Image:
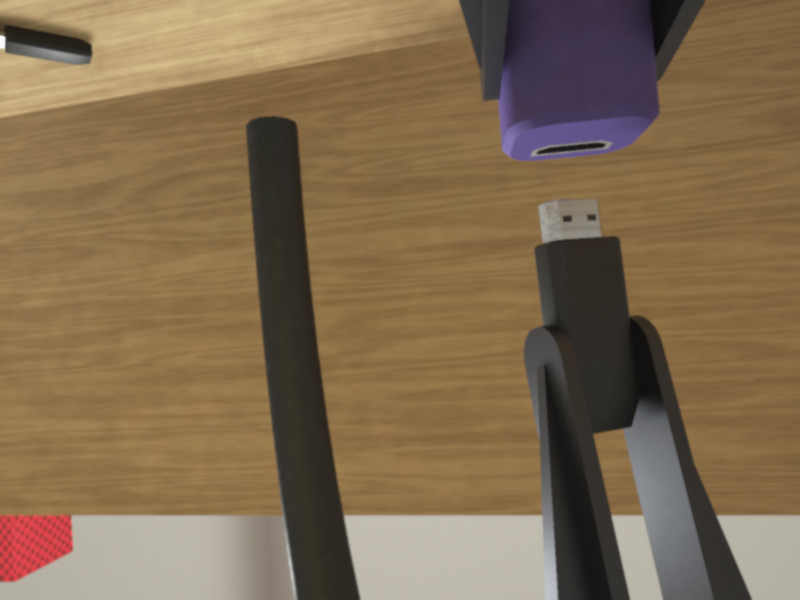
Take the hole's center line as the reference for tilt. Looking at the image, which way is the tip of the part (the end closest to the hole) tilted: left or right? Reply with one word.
left
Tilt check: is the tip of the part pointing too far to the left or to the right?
left
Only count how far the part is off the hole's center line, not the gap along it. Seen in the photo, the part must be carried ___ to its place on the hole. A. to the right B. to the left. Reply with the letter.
A
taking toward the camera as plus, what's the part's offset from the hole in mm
-5 mm
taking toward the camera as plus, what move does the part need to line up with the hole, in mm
+5 mm
